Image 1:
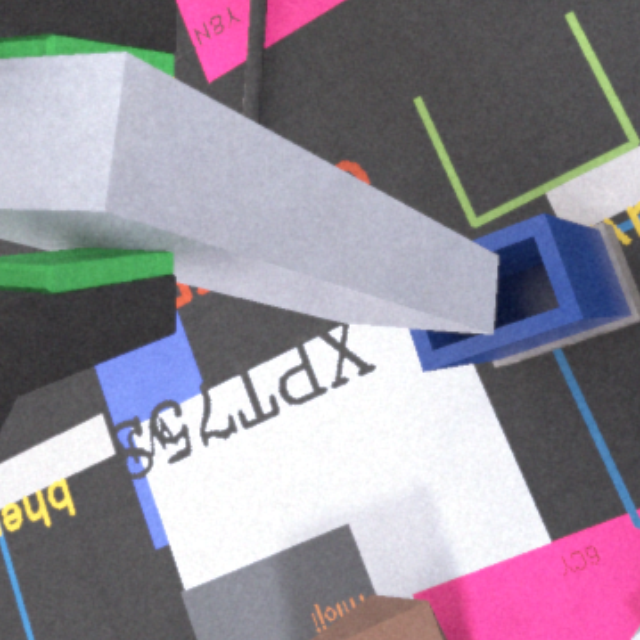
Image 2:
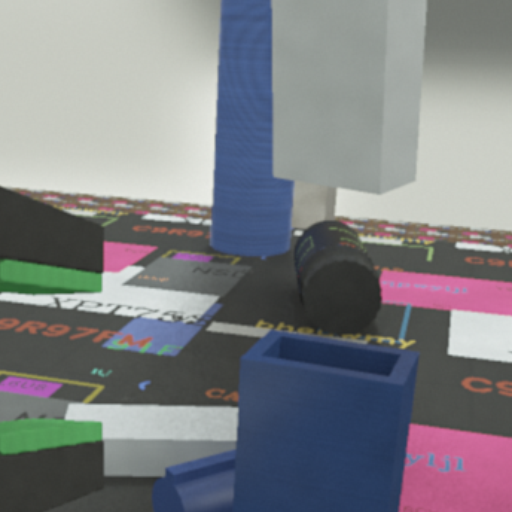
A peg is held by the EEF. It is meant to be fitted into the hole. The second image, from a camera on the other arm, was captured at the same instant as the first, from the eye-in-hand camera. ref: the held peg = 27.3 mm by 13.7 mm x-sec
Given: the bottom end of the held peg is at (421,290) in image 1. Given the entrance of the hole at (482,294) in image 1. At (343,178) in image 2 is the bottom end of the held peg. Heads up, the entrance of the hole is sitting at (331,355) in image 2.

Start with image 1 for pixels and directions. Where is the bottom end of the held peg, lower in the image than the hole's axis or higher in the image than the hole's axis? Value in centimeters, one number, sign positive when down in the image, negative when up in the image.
-0.04

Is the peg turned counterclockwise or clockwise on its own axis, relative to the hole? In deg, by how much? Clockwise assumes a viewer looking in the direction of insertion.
Clockwise, 22°

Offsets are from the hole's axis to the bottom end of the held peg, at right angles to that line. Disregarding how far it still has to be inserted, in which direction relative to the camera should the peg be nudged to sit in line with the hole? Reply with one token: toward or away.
away

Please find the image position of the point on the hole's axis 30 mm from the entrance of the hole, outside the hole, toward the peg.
(435,293)

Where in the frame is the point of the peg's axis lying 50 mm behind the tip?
(300,246)

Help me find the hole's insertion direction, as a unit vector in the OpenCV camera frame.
[0.44, 0.11, 0.89]

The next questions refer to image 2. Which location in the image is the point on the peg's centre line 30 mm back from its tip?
(346,30)

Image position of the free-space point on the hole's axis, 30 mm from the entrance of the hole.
(343,226)

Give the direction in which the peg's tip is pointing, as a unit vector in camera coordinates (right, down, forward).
[0.04, 0.91, 0.42]

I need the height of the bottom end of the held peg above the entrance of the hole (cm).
4.01 cm

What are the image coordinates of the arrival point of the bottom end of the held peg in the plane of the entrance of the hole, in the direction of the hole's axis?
(327,354)

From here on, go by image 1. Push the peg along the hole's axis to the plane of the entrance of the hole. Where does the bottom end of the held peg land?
(486,292)

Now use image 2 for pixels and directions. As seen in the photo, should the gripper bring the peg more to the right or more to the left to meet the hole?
It should bring it more to the right.

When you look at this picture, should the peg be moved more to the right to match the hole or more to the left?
right

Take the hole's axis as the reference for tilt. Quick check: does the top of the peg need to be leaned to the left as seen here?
No.

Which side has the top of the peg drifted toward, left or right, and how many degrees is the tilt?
Left, 4°
